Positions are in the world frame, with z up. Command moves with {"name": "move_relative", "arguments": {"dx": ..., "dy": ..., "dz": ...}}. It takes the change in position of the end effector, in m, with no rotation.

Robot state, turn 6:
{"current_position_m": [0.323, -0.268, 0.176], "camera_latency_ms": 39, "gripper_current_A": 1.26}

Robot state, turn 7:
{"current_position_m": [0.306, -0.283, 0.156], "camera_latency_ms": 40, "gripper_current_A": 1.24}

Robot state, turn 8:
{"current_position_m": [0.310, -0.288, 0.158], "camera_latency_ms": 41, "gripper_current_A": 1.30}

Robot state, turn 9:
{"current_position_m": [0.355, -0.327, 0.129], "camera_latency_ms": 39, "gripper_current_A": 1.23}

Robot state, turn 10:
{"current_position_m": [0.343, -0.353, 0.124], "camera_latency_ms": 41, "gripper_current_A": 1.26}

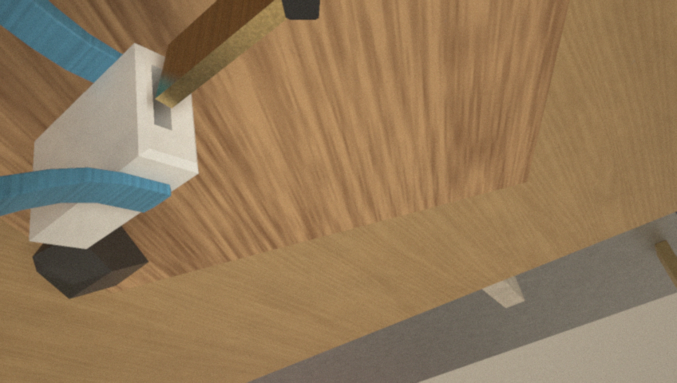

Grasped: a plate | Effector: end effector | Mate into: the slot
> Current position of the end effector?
[0.343, -0.353, 0.124]
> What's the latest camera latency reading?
41 ms
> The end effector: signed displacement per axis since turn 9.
[-0.012, -0.026, -0.005]
